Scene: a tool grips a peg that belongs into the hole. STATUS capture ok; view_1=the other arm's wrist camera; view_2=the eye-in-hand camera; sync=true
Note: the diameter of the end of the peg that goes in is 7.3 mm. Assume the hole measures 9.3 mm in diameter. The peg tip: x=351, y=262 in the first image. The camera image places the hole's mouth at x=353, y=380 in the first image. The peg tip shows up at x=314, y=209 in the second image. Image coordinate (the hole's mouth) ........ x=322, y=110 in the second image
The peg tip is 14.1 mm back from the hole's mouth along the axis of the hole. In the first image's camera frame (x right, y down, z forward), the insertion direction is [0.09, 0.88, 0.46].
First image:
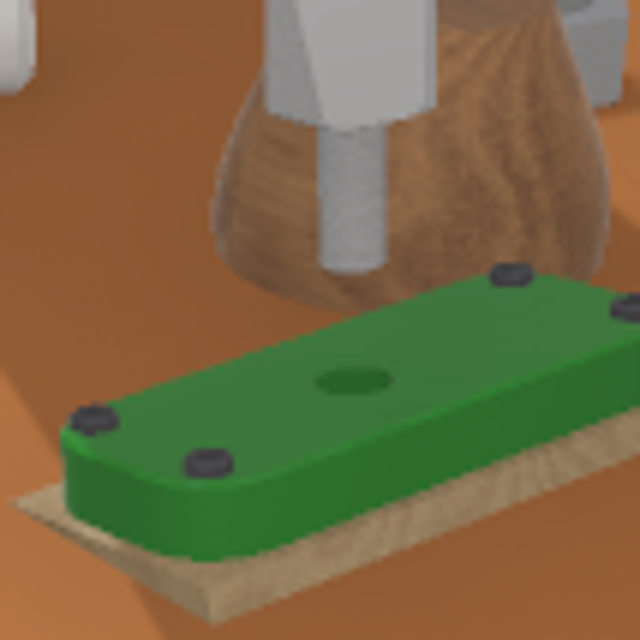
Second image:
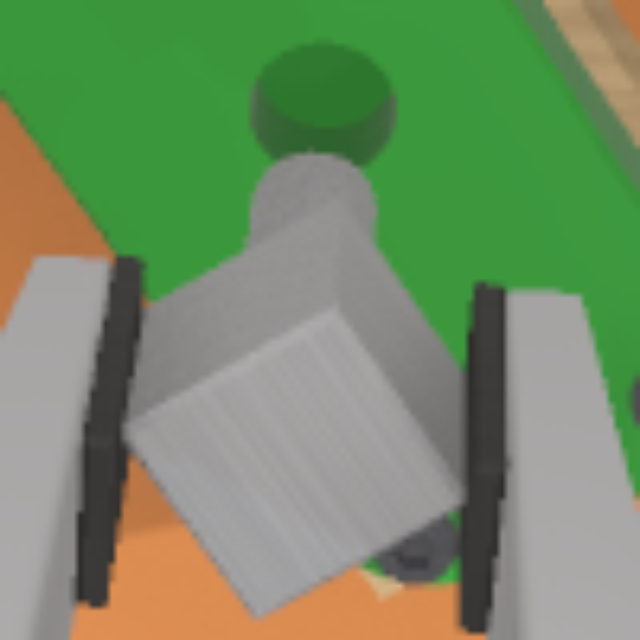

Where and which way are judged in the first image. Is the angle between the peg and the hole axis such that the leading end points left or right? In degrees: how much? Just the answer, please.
Left, 0.7 deg
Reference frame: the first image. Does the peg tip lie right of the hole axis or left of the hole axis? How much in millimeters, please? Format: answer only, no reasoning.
0.0 mm
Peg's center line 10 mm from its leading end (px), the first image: x=351, y=174
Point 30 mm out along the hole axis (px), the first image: x=349, y=122
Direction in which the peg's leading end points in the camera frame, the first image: [0.08, 0.88, 0.46]
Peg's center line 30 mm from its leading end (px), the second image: x=294, y=465
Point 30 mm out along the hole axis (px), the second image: x=304, y=337
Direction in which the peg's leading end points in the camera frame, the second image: [-0.03, -0.31, 0.95]
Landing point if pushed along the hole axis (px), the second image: x=322, y=110
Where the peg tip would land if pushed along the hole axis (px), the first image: x=353, y=380
